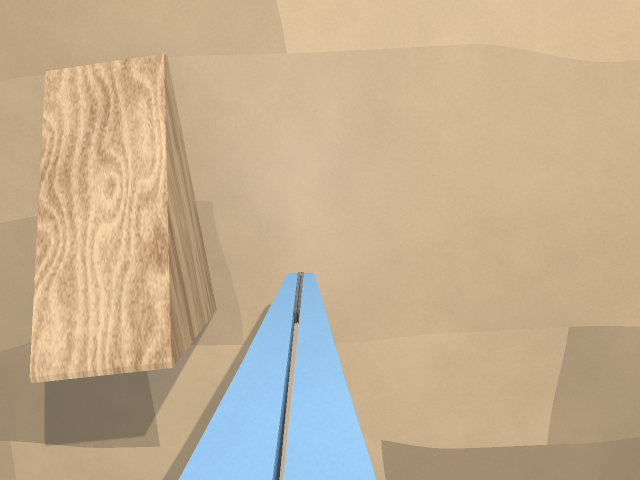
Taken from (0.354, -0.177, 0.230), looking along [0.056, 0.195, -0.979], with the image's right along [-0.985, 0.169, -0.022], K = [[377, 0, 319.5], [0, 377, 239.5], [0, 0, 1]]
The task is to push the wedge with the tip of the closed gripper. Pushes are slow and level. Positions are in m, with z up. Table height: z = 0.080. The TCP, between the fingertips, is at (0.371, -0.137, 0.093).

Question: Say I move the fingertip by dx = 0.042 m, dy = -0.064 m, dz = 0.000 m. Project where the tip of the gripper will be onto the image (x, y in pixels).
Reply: (149, 122)

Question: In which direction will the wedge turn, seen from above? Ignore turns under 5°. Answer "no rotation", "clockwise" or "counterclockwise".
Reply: counterclockwise
